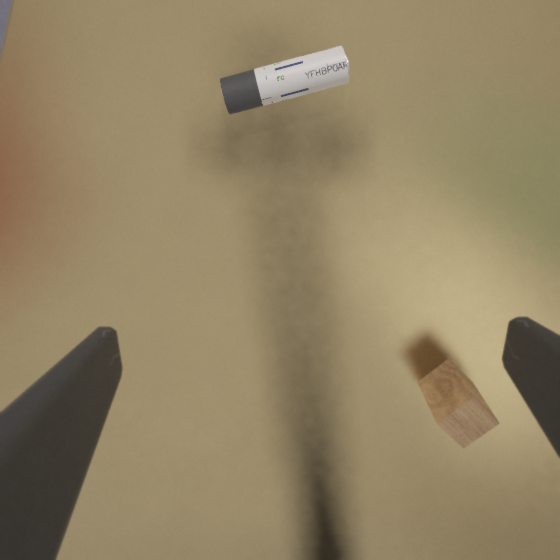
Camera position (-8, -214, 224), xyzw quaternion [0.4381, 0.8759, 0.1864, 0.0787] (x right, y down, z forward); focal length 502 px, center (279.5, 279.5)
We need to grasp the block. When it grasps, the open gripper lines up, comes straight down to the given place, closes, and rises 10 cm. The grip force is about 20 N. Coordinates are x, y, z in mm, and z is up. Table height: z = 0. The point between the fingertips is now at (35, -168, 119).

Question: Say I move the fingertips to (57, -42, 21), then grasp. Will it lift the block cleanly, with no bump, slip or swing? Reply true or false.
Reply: true

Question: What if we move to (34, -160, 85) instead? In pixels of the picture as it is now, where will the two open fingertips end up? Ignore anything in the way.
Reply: (172, 302) and (473, 295)

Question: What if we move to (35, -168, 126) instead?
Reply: (112, 365) and (517, 355)
